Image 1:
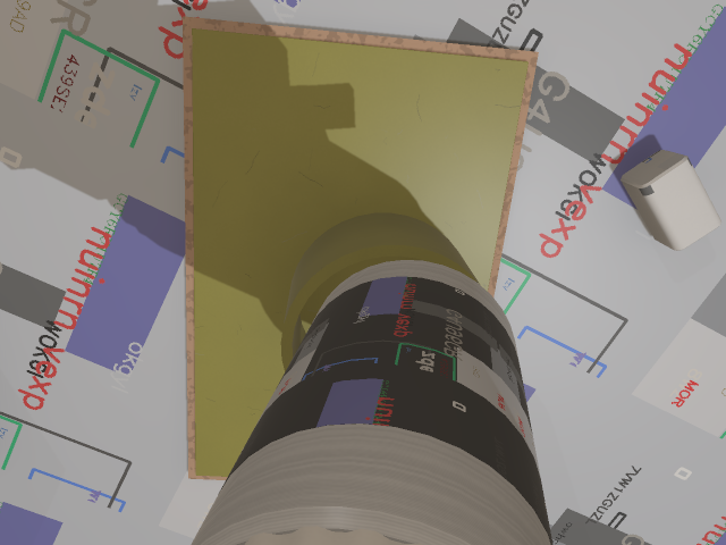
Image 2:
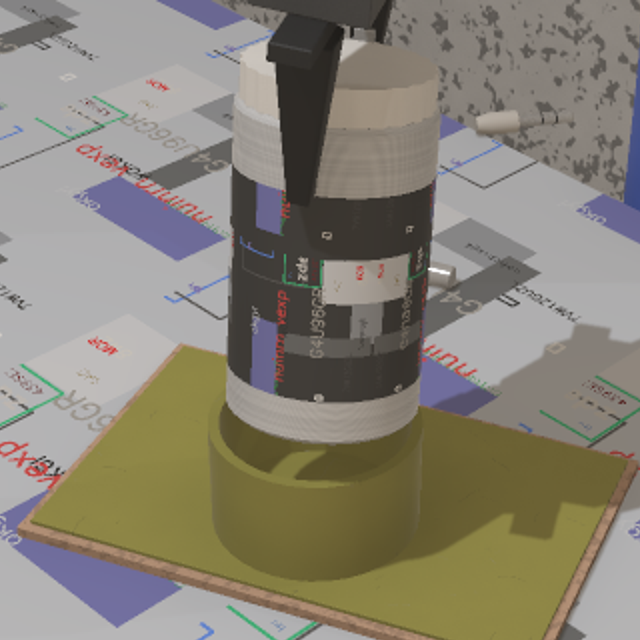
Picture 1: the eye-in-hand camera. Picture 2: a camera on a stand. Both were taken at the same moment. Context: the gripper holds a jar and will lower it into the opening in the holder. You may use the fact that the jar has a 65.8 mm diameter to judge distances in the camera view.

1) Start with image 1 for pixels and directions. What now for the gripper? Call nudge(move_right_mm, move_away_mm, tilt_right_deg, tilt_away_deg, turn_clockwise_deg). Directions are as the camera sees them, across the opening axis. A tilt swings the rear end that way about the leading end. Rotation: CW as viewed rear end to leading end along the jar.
nudge(-6.4, 2.9, 12, 2, 0)
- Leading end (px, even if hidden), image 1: [411, 353]
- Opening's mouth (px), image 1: [390, 349]
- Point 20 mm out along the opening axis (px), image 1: [396, 378]
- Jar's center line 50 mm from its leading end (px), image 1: [394, 452]
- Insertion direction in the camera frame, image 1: [-0.04, -0.35, 0.94]
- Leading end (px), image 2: [322, 404]
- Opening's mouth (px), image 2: [315, 420]
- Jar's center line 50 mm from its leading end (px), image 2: [329, 267]
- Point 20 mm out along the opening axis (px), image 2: [315, 373]
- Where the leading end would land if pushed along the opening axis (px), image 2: [322, 431]
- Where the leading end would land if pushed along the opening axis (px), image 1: [406, 337]
